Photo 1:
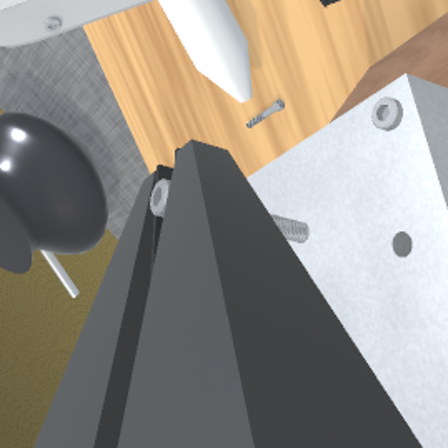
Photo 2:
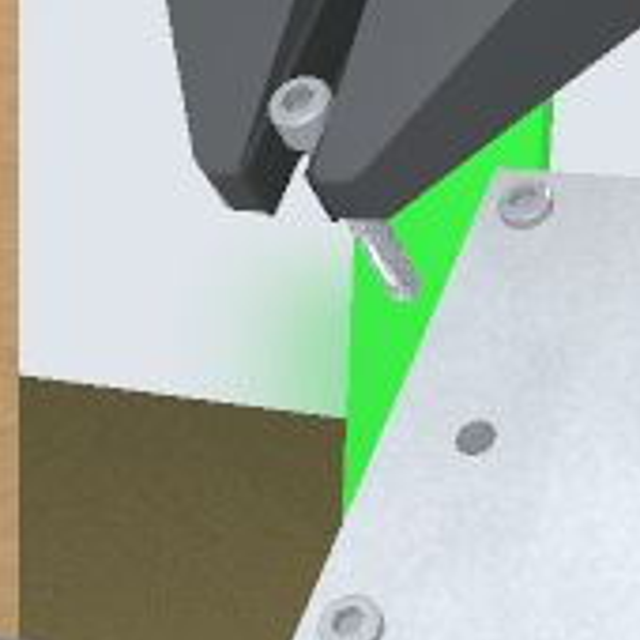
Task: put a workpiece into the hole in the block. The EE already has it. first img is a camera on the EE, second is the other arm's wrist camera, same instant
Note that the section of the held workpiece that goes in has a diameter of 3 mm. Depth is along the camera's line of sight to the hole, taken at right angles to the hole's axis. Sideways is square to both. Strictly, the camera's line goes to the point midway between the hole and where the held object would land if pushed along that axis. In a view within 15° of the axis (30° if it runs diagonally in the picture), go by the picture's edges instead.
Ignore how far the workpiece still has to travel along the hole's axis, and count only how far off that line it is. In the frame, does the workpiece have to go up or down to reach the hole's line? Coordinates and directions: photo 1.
It has to go up in the frame.
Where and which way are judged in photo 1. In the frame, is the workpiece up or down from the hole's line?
It's down from the line in the frame.
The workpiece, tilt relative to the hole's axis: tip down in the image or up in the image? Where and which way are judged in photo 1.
Down
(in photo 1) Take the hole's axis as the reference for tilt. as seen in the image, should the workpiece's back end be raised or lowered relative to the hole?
it should be lowered.
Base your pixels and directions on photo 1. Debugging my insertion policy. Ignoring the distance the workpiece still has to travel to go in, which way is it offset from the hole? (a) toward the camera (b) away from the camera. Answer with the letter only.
a
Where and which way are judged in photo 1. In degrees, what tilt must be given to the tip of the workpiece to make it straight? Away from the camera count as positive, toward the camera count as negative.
+2°
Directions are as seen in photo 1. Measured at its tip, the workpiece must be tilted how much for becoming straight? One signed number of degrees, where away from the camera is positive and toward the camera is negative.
+2°
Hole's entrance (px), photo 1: (402, 244)
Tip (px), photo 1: (303, 233)
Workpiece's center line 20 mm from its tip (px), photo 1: (179, 202)
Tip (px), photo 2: (405, 288)
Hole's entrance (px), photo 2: (475, 437)
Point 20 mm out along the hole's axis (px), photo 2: (409, 305)
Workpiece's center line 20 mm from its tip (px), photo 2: (314, 128)
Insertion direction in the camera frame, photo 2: [0.23, 0.55, 0.80]
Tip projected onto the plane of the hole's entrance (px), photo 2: (475, 427)
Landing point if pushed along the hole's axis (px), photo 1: (406, 250)
